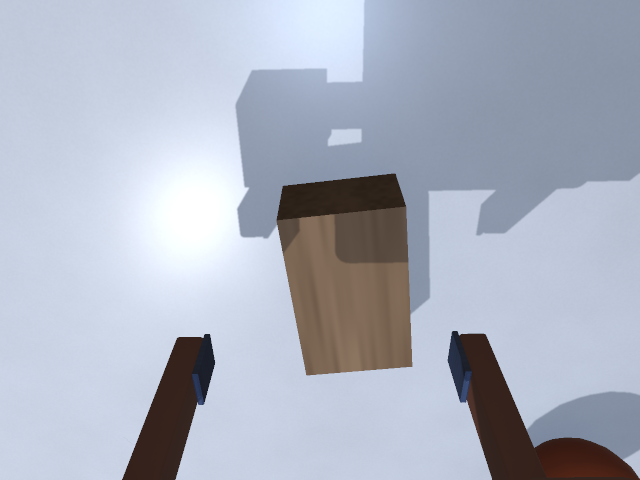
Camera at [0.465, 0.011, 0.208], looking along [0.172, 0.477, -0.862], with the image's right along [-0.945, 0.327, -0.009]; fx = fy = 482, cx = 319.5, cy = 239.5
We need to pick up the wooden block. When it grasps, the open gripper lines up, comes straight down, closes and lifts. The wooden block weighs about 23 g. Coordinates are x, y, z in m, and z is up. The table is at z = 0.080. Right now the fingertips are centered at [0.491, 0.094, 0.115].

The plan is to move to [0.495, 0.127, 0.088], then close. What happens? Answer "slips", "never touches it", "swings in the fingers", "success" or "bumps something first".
never touches it

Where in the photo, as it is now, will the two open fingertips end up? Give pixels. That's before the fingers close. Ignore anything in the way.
[262, 364] and [441, 362]

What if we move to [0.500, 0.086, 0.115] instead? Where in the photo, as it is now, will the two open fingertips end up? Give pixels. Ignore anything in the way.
[170, 334] and [411, 331]

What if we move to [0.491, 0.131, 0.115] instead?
[267, 437] and [474, 435]

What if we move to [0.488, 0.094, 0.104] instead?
[230, 317] and [451, 315]

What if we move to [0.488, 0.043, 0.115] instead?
[121, 173] and [415, 167]

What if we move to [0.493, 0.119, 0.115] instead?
[247, 412] and [462, 411]
